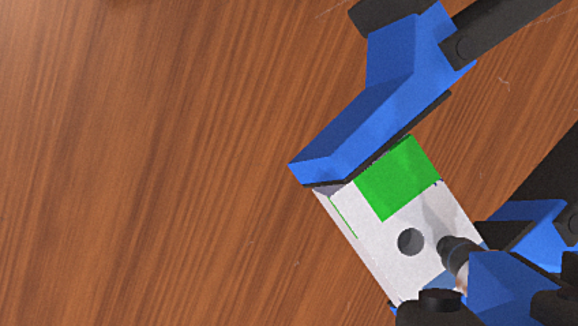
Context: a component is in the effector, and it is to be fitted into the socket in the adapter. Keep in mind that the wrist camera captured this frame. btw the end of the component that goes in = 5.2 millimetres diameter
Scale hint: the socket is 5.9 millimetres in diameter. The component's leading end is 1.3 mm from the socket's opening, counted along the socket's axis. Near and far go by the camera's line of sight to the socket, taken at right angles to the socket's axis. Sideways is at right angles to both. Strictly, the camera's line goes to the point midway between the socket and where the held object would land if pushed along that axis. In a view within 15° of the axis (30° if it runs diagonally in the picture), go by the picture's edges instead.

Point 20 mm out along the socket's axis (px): (447, 259)

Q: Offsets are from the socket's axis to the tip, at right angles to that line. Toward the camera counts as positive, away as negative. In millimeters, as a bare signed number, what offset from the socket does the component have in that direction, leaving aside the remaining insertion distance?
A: -7.4

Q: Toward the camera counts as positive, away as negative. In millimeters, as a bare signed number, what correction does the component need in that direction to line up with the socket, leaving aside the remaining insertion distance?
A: 7.4
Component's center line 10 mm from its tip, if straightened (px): (467, 255)
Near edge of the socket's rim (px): (398, 236)
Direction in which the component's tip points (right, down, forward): [-0.03, -0.22, 0.98]

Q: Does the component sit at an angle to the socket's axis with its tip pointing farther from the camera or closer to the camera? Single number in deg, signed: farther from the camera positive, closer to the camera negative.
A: 5

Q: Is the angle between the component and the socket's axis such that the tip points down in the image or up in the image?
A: Up

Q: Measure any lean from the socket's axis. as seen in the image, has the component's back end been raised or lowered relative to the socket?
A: it's been lowered.
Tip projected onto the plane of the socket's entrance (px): (446, 246)
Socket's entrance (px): (410, 241)
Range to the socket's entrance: 18.3 cm
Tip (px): (448, 247)
